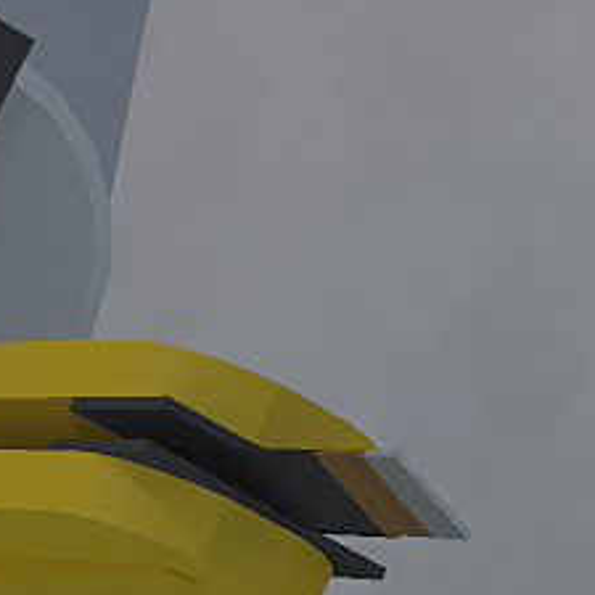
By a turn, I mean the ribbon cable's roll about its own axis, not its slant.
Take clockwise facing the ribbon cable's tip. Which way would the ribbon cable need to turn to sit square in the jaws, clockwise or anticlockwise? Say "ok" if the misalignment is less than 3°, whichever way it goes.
Anticlockwise
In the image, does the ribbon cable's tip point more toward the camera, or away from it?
Toward
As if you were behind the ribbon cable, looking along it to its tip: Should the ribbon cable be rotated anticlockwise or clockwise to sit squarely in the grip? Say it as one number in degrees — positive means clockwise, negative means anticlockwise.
17
